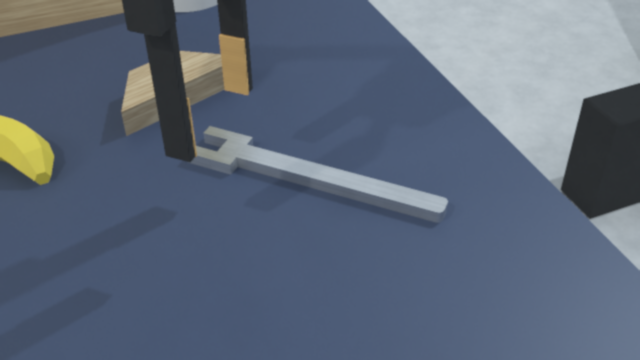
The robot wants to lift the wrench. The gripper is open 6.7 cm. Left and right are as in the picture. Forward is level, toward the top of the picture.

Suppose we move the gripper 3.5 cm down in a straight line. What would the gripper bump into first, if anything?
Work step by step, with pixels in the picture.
Path of the gripper's tip: [211, 121] to [217, 164]
Height above the table: 7.0 cm to 3.6 cm
Nothing is in the way.
Answer: Nothing
